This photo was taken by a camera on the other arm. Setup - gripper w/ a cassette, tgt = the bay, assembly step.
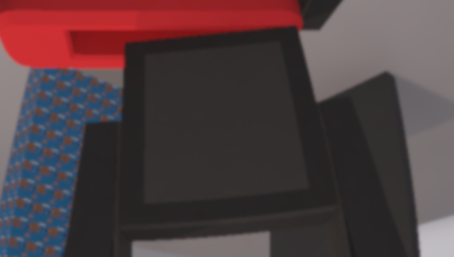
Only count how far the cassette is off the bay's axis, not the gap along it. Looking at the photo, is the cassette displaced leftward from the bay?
No
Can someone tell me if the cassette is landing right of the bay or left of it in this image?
It's landing right of it.
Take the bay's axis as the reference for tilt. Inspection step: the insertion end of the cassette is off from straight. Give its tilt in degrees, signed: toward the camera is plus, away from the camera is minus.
-6°
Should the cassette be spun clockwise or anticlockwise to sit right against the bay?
clockwise
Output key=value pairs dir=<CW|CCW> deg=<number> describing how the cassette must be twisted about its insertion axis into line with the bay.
dir=CW deg=8
